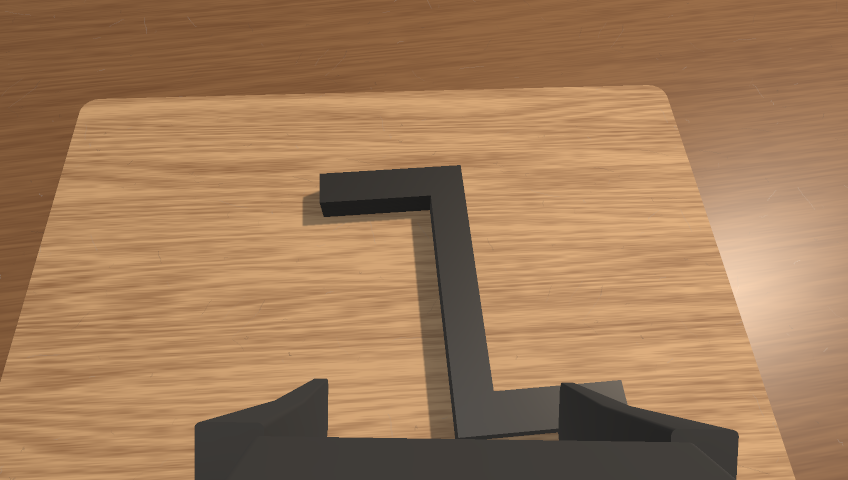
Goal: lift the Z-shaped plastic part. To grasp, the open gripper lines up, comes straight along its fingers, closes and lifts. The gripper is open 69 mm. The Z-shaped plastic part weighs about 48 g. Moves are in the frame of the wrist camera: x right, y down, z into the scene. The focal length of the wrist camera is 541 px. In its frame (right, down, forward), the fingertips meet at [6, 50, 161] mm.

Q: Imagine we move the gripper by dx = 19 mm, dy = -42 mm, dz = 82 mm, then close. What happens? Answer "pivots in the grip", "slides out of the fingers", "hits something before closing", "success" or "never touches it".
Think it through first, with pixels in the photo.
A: Open fingertips: [403, 257] and [556, 260]
Their height above the table: 15 mm
Way in: clear.
The fingers overlap it by 4 mm from their tips.
Width at the pads: 16 mm
Once gripped, the pads press on it about 5° from head-on.
Weight: about 48 g
Center of mass: [458, 290]
The pads can hold that.
Answer: success
